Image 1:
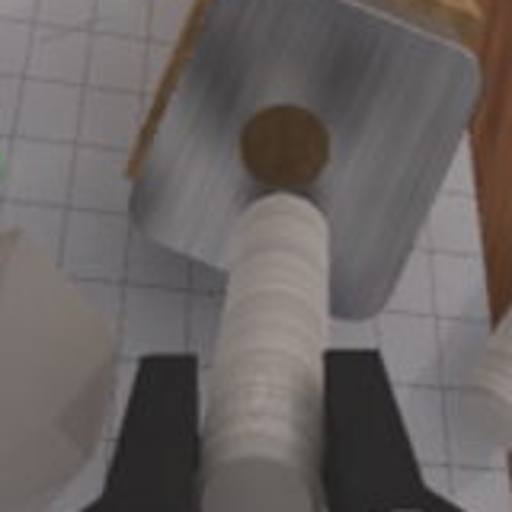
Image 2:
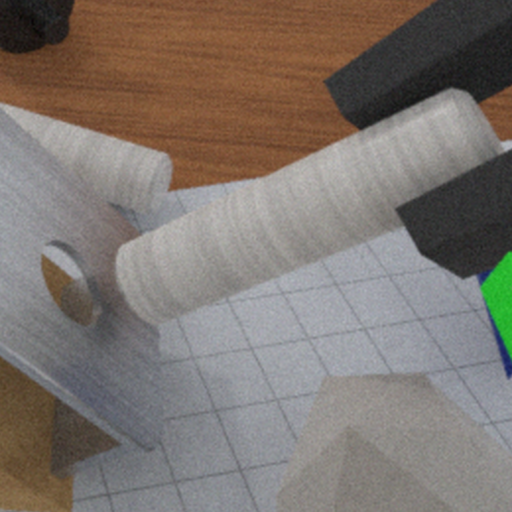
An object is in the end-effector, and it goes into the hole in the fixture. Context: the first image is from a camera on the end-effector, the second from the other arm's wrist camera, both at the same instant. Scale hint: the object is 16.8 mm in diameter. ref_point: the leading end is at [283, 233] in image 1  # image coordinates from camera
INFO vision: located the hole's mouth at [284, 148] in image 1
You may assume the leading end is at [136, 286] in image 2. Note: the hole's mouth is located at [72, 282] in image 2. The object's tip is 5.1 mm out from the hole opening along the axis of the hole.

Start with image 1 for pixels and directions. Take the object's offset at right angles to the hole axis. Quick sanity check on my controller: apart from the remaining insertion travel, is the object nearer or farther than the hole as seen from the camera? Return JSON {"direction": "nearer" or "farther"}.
{"direction": "farther"}

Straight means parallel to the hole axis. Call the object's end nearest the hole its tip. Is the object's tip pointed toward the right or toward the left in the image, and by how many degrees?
Toward the right, 3°

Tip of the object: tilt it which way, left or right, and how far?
3° to the left

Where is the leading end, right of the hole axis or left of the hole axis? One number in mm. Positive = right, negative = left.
-0.1
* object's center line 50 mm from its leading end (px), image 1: [266, 415]
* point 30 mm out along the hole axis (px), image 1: [284, 226]
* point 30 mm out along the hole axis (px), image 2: [205, 210]
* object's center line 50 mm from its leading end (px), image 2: [382, 178]
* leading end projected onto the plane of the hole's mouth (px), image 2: [116, 296]
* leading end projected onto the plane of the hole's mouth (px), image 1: [283, 220]
